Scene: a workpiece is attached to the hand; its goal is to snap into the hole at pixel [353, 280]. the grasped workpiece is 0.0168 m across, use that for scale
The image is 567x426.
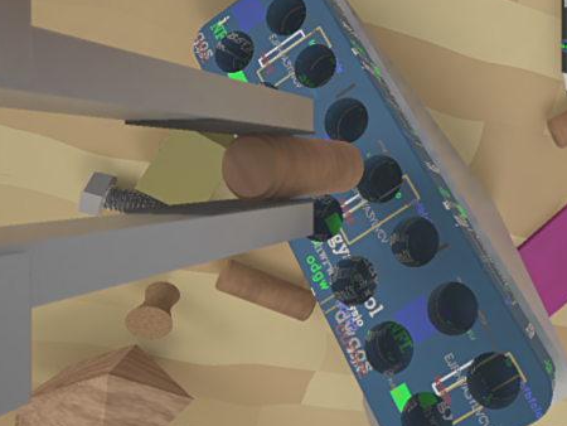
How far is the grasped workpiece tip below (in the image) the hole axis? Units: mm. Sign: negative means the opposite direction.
-37.0
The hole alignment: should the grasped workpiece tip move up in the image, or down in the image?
Down
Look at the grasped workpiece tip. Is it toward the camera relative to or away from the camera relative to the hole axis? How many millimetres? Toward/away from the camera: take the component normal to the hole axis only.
Away, 4.4 mm
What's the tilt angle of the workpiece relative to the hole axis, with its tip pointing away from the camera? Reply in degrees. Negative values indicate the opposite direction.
2
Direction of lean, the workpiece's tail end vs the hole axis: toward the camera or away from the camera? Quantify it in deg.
Toward, 2 degrees
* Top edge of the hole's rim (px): (356, 255)
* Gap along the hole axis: 12.1 mm
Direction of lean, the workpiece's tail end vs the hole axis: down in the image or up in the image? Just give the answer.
Down
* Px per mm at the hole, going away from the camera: 2.7
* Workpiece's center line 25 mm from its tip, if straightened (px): (302, 153)
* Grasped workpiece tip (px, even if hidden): (341, 166)
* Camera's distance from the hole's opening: 18.9 cm
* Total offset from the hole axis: 37.3 mm
